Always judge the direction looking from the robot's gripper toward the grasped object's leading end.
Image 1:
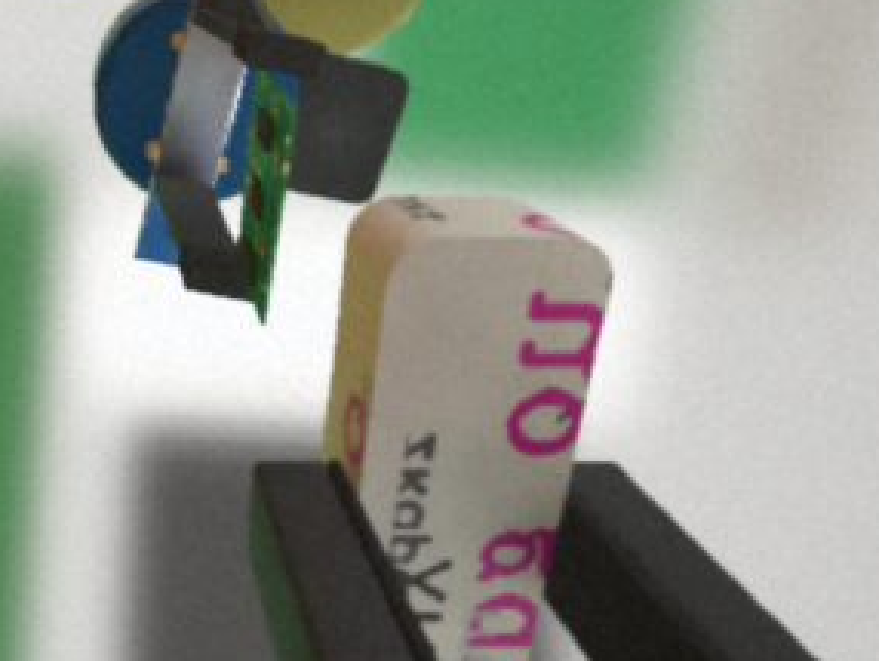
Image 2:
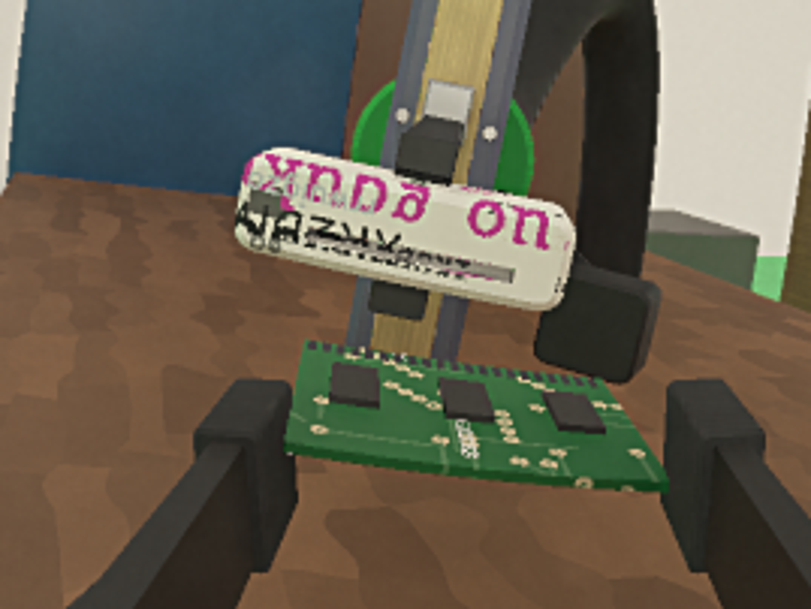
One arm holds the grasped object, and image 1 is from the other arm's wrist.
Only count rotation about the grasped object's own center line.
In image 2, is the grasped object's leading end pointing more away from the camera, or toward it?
away
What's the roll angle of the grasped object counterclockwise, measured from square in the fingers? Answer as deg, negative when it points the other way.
-10
